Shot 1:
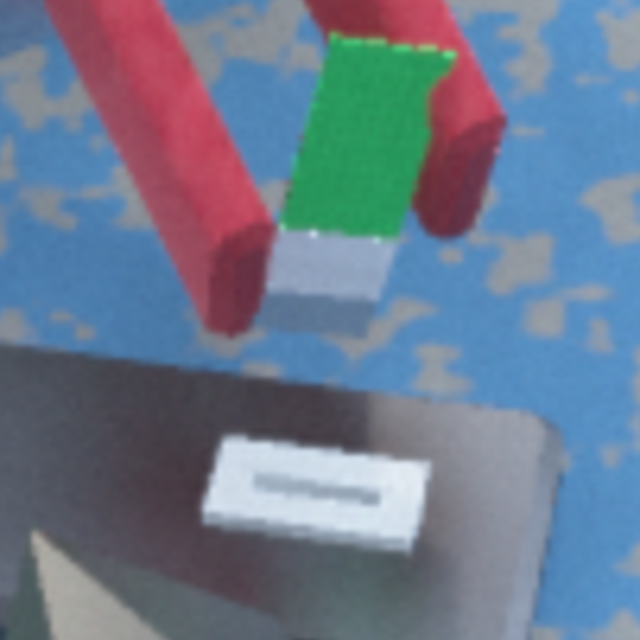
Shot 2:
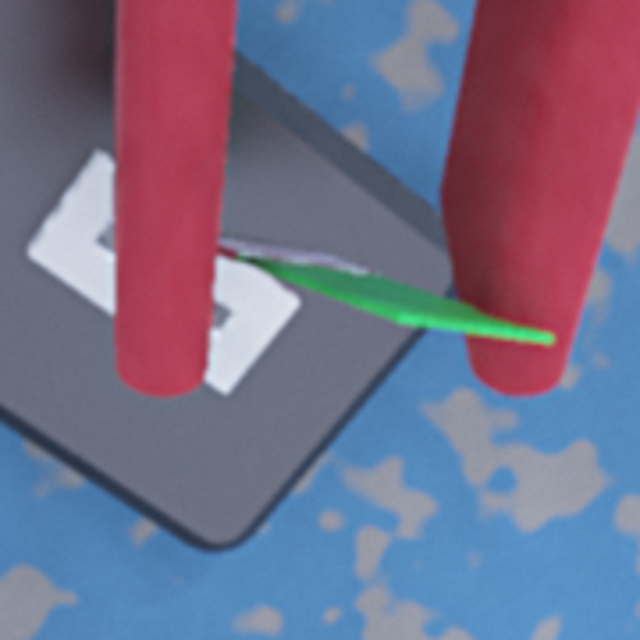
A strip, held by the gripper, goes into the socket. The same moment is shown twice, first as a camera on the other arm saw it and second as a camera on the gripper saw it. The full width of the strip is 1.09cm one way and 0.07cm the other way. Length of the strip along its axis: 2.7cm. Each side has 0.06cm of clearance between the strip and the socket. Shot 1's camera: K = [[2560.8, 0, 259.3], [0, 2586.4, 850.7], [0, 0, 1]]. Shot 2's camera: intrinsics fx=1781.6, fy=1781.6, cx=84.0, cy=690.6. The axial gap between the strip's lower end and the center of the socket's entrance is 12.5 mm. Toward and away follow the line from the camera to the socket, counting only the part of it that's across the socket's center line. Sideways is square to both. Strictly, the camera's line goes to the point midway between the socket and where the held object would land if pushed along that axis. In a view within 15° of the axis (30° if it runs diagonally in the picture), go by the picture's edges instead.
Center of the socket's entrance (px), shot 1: (317, 487)
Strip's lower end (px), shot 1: (307, 331)
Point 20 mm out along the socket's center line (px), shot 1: (313, 329)
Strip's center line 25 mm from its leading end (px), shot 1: (385, 72)
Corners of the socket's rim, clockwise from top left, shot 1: (254, 470), (384, 488), (380, 504), (249, 486)
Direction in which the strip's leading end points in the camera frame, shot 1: [-0.24, 0.70, 0.67]
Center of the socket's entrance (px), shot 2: (166, 279)
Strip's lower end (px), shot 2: (230, 239)
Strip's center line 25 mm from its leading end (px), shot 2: (451, 319)
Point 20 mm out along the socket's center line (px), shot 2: (207, 373)
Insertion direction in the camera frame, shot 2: [-0.10, -0.51, 0.85]
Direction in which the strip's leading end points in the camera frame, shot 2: [-0.43, -0.39, 0.81]
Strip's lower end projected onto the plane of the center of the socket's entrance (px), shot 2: (202, 190)
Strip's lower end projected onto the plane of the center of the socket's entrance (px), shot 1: (310, 428)
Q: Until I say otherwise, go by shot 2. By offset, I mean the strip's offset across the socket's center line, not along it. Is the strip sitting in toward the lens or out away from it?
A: in
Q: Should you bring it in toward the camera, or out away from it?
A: Out away from it
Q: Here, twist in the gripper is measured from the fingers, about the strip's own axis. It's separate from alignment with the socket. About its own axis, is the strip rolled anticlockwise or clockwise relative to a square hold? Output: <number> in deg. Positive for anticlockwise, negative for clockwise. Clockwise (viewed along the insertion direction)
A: -12
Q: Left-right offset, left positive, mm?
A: -5.3 mm
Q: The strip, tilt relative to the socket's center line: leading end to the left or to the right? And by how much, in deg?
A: Left, 20°
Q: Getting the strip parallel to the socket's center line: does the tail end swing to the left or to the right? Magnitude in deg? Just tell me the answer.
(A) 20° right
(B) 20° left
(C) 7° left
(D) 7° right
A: B
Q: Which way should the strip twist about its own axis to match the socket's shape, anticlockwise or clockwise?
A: Clockwise
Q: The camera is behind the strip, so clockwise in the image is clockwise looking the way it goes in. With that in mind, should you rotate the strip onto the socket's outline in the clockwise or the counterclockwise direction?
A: Rotate it in the clockwise direction.
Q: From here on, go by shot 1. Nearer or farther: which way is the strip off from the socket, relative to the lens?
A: Farther
